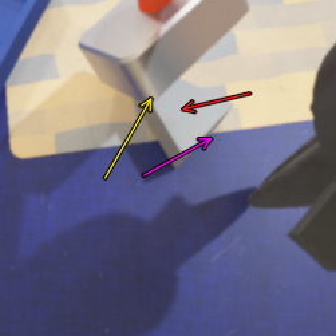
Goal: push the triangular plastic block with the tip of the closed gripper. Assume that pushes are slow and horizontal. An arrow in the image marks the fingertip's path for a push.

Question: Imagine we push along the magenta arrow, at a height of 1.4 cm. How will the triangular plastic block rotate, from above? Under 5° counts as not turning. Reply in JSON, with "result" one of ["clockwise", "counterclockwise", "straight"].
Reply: {"result": "counterclockwise"}

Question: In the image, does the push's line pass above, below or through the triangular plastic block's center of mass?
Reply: Below it

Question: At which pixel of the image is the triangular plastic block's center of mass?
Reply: (174, 111)

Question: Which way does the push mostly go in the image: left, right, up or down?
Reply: right
